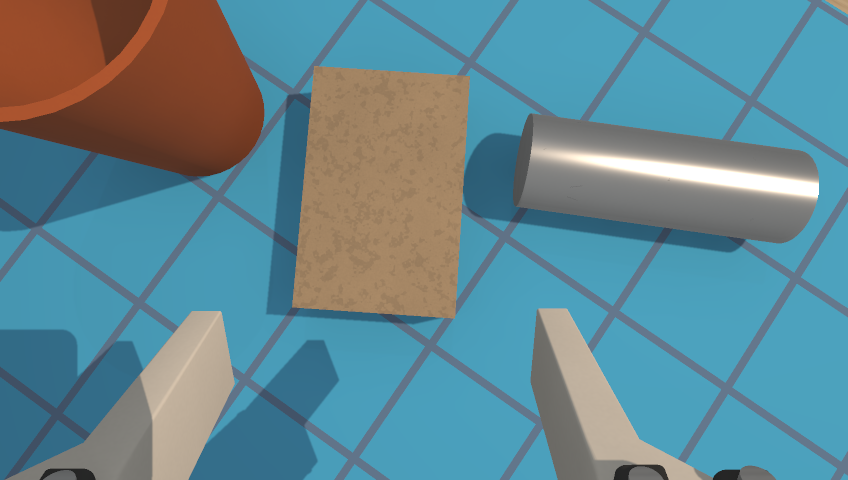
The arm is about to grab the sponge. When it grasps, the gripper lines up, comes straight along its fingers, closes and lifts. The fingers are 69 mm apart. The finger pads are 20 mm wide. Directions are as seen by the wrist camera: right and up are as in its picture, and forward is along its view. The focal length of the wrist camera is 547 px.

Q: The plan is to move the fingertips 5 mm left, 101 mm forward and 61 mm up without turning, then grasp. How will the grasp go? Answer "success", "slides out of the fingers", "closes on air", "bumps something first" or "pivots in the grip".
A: success

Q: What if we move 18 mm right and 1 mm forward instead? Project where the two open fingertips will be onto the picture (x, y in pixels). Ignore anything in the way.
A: (307, 348) and (610, 346)
